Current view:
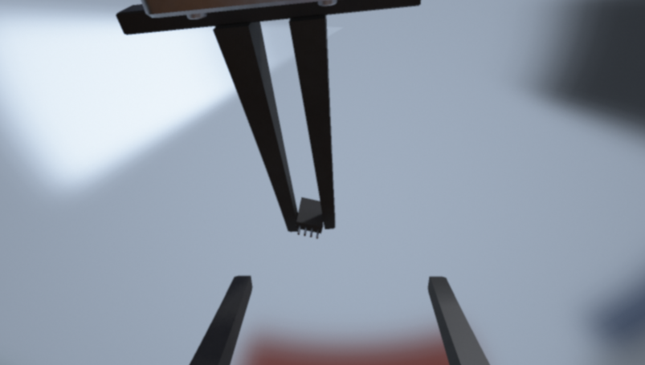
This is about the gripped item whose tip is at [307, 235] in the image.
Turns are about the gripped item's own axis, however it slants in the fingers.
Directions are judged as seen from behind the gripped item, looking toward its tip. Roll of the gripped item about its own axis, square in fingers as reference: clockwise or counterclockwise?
counterclockwise

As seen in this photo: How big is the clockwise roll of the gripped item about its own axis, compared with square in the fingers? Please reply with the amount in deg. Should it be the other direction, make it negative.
19.2

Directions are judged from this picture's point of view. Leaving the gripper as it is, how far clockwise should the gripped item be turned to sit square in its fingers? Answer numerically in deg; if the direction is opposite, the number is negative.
-19.2
